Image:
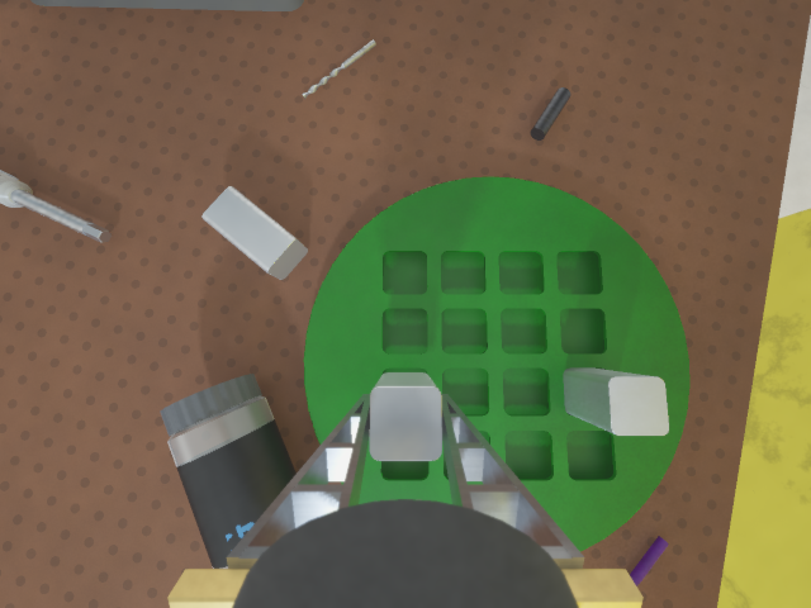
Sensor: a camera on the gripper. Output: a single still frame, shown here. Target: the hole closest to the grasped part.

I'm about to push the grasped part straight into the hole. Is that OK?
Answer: Yes. It's lined up and straight, so slide it straight in.

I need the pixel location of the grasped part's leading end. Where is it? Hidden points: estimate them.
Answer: [405, 398]

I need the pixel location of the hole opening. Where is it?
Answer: [404, 391]

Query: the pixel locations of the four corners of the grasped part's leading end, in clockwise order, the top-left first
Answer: [380, 372], [430, 372], [430, 424], [379, 424]

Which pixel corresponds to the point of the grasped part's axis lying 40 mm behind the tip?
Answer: [405, 418]

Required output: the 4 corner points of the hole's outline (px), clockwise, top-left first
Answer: [381, 368], [428, 368], [428, 415], [381, 415]

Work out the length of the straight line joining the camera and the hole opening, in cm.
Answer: 17.7 cm

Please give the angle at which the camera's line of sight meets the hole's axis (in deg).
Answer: 9°

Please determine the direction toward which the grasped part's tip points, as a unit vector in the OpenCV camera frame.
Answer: [-0.01, 0.12, 0.99]

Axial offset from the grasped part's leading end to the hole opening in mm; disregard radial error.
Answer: Unclear from nearly end-on: roughly 4 to 23 mm. A look from the side would settle it.

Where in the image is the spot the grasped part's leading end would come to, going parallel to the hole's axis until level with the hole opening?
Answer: [405, 392]

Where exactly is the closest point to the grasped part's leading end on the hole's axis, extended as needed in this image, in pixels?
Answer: [404, 397]

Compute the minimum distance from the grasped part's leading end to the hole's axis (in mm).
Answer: 0.2 mm
